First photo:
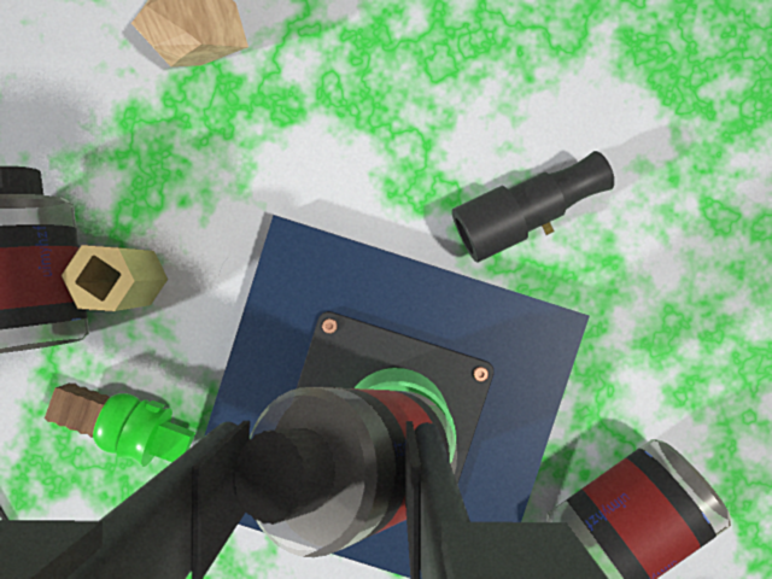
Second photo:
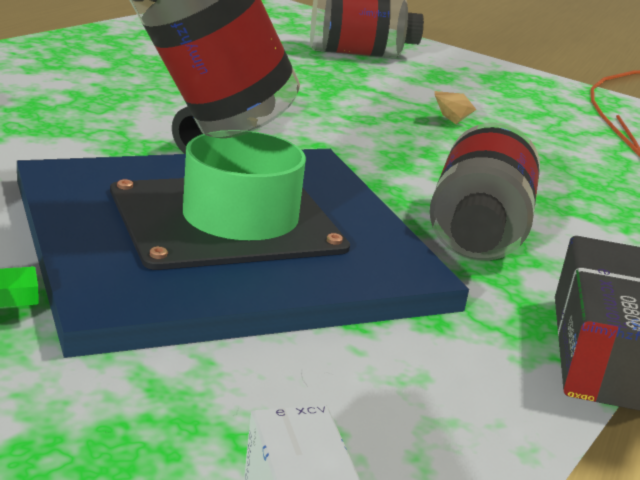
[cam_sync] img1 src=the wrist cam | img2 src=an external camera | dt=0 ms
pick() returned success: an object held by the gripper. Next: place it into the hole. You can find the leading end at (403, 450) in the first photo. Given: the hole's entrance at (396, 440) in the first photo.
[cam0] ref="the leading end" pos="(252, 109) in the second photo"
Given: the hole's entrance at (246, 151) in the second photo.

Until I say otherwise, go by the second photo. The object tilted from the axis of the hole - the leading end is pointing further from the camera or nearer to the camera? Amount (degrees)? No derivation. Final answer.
Further, 7°
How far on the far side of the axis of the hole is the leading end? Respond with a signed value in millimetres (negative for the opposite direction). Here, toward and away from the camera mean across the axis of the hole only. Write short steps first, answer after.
The second photo: leading end at (252, 109), hole at (246, 151)
The first photo: leading end at (403, 450), hole at (396, 440)
Let g be the gap along the axis, d the offset away from the second photo's camera, and s the offset to the right in the second photo
s ≈ 0.7 mm
In the second photo it looks 15.0 mm out along the axis: 0.93 g + 0.37 d = 15.0
In the first photo it looks 3.3 mm out along the axis: 0.32 g - 0.73 d + 0.6 s = 3.3
Solving: g = 15.1 mm, d = 2.7 mm
Final answer: 2.7
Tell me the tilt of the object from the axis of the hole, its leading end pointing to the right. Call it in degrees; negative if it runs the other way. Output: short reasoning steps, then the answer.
Leading end at (252, 109)
30 mm back along its center line: (214, 36)
If it were straight, that would be at (259, 26)
The difference has a component of 43.5 px to the left
At about 2.94 px/mm, that's 43.5 / 2.94 = 14.8 mm
Its back end leans asin(14.8 / 30) = 30° that way, so its leading end points to the right
Final answer: 30
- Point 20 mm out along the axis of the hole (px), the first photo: (397, 460)
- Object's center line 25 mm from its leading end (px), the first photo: (366, 457)
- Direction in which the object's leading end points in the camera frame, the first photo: [0.45, 0.19, 0.87]
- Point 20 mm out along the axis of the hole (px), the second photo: (251, 99)
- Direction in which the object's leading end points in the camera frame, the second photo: [0.39, 0.76, 0.52]
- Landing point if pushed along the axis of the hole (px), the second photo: (248, 149)
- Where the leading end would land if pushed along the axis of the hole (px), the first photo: (402, 435)
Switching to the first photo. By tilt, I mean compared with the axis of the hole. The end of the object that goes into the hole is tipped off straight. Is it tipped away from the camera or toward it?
away
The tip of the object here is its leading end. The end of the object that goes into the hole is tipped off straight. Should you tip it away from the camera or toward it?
toward
